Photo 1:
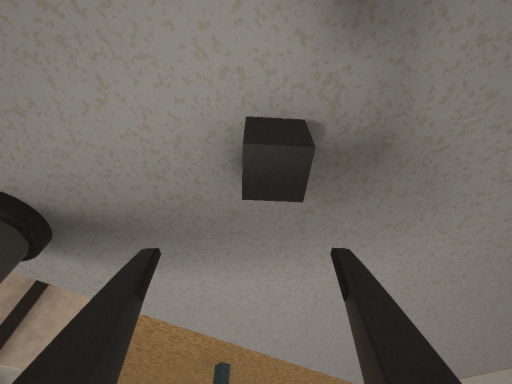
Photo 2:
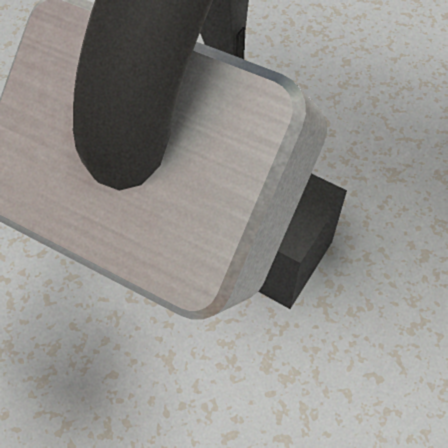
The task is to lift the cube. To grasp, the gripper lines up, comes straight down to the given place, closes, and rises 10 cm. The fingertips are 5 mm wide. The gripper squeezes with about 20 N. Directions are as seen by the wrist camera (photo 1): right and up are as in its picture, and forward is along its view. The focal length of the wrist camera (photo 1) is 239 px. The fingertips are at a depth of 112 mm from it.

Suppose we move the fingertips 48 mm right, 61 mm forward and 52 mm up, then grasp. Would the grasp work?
No

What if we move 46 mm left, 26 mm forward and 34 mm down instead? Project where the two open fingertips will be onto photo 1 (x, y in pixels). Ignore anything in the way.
(98, 298) and (236, 298)

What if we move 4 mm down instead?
(160, 259) and (331, 259)
